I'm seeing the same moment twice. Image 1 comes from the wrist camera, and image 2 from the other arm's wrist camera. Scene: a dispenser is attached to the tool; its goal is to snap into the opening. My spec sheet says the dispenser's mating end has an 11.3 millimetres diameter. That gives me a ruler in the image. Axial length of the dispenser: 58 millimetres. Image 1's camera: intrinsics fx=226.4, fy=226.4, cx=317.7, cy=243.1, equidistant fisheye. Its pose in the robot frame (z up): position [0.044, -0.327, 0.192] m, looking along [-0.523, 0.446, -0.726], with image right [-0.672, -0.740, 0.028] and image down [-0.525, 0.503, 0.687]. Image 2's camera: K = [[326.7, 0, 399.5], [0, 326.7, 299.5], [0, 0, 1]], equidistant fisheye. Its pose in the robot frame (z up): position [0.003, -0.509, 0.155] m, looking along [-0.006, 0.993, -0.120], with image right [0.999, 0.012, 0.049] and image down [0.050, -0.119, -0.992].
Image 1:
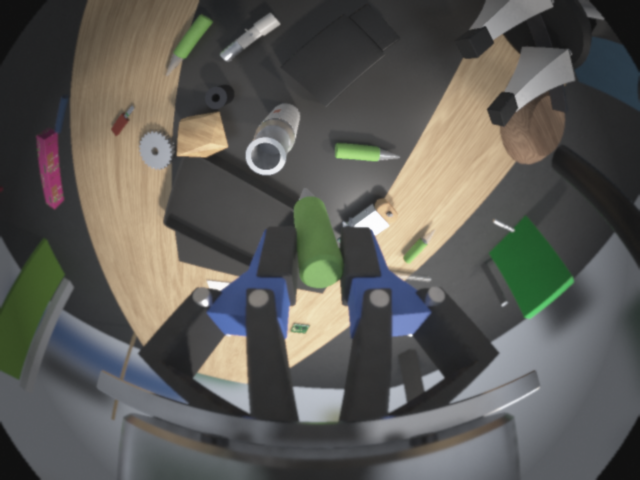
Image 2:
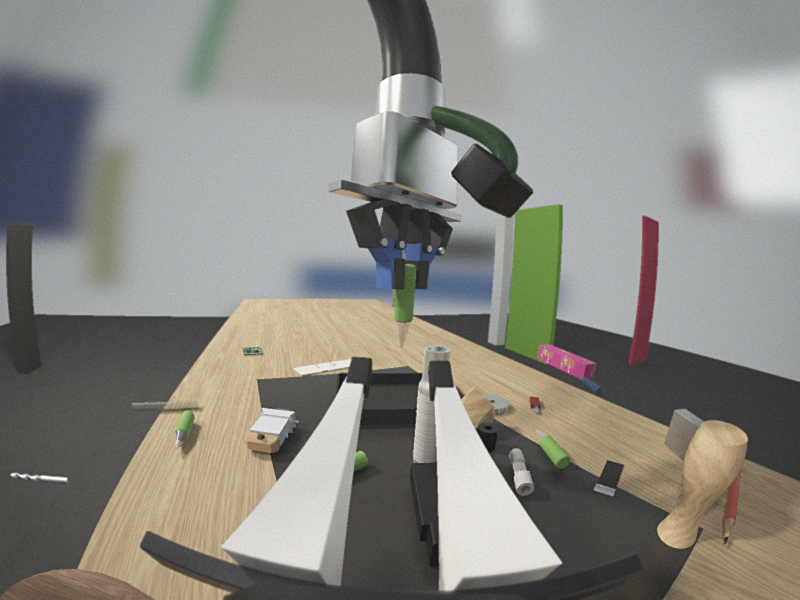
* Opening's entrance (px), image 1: (265, 156)
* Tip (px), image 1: (305, 189)
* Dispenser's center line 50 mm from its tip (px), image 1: (319, 256)
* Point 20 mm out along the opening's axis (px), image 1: (256, 175)
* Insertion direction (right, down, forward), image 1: [-0.03, -0.69, 0.73]
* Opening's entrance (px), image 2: (437, 349)
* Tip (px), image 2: (401, 347)
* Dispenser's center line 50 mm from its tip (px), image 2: (405, 277)
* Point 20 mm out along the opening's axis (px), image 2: (439, 321)
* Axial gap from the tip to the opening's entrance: 0.3 mm
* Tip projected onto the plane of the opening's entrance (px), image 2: (401, 347)
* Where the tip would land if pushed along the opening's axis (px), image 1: (305, 189)
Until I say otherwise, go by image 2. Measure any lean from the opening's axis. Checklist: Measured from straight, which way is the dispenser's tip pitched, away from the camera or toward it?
The tip is pitched 8.3° away from the camera.
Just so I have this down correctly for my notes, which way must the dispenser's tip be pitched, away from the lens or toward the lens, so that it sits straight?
Toward
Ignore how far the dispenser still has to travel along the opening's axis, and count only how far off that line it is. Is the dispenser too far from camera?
No
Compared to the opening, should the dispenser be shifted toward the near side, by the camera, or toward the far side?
Toward the far side, 2.4 mm.
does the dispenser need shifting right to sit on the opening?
yes
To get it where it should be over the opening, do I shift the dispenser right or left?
right
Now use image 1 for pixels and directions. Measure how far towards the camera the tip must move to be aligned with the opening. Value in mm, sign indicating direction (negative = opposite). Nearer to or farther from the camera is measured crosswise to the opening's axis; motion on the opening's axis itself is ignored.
13.2
